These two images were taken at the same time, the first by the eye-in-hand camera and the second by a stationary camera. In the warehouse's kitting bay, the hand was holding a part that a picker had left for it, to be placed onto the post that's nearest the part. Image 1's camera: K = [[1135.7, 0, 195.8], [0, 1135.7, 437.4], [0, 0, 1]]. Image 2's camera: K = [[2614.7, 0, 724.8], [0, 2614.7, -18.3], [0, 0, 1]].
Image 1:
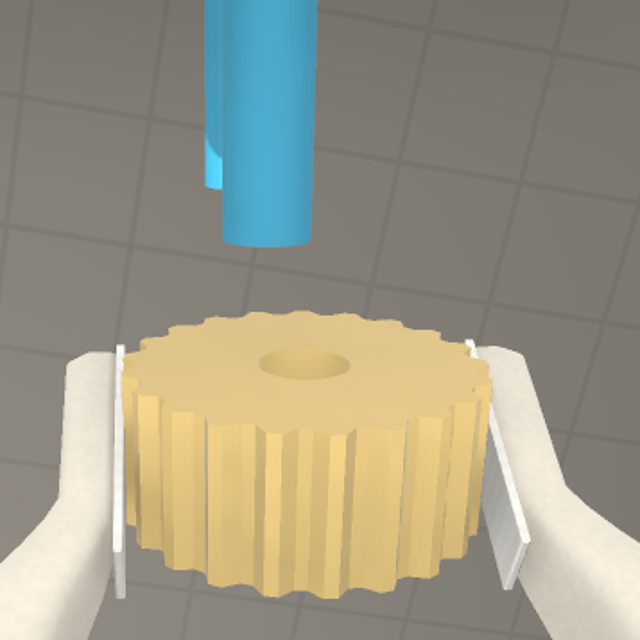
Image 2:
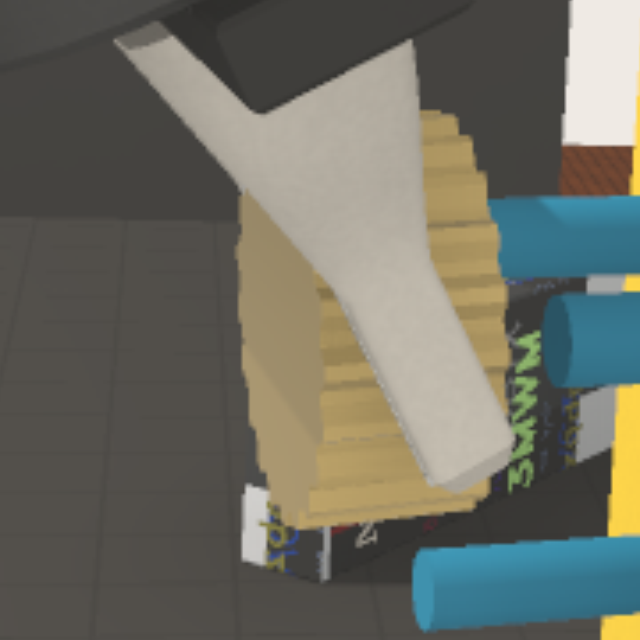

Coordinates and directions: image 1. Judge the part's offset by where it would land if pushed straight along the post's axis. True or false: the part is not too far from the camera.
True

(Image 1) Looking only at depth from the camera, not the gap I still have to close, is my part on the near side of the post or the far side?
It's on the near side.

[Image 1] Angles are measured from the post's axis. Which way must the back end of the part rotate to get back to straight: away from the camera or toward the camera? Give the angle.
Toward the camera, 3°

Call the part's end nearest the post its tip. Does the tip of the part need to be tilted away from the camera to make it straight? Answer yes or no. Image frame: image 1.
yes

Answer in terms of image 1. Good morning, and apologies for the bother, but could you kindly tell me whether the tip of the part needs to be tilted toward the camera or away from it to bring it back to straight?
Away

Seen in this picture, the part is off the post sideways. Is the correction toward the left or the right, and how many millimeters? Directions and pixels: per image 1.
Toward the left, 4 mm
